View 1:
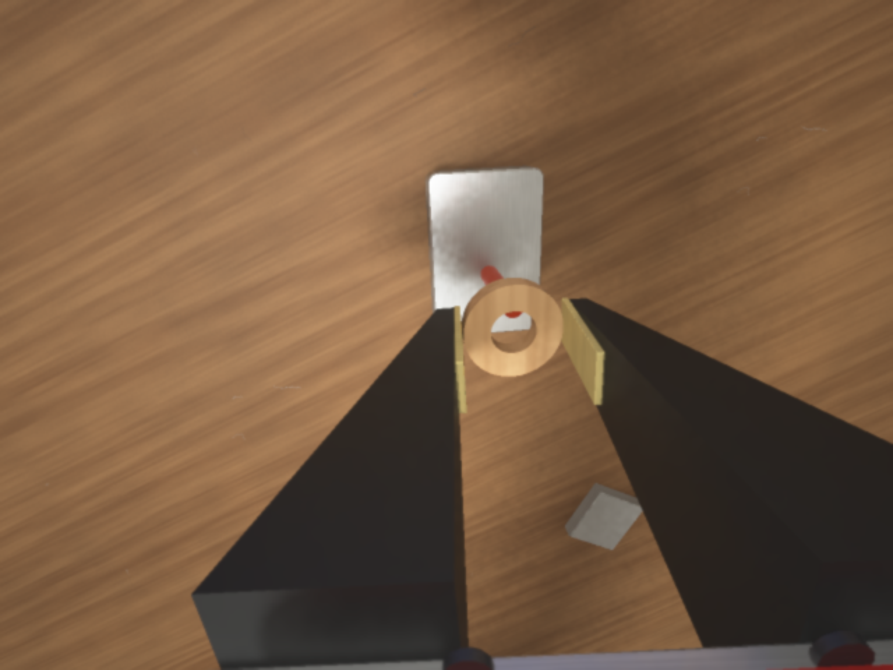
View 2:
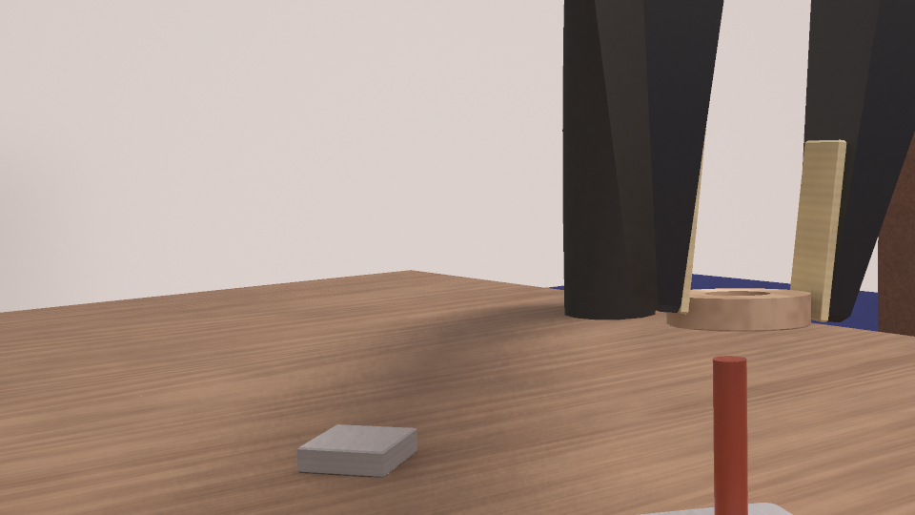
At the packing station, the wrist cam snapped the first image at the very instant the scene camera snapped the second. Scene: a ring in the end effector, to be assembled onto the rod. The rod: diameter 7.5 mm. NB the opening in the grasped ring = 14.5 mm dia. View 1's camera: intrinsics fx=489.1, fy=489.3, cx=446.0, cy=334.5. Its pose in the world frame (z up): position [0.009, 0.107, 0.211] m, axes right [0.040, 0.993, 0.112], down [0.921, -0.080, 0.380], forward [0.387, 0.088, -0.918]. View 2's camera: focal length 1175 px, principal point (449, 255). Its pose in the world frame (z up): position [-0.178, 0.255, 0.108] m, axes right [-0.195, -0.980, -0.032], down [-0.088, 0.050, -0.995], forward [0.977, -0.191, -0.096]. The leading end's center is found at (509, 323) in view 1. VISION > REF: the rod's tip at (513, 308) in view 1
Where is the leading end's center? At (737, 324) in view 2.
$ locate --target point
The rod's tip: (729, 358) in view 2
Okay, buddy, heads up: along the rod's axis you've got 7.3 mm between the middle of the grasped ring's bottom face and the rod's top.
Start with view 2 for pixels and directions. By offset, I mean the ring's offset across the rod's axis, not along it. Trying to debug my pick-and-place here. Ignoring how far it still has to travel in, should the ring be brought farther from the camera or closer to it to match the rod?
Closer

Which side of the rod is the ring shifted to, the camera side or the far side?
The far side, 3.6 mm.

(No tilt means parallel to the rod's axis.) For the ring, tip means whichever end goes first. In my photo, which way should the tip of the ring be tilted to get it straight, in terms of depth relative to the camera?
Away from the camera

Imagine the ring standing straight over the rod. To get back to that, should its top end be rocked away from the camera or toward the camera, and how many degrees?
Toward the camera, 3 degrees.

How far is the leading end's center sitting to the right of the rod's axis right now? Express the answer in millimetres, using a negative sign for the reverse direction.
1.8

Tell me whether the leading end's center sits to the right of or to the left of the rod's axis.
right

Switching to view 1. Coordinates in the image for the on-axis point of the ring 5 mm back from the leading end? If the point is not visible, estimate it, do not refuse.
(512, 329)

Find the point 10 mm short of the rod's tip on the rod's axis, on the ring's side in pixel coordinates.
(521, 318)

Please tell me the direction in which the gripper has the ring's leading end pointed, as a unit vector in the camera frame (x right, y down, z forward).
[-0.09, -0.43, 0.90]

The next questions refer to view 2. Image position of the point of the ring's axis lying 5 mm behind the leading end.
(737, 302)

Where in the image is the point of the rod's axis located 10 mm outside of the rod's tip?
(729, 314)

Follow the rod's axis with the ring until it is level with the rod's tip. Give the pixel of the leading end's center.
(738, 356)

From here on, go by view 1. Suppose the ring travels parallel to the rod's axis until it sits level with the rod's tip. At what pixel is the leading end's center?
(504, 315)

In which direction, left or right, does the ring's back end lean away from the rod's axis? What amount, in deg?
1° left
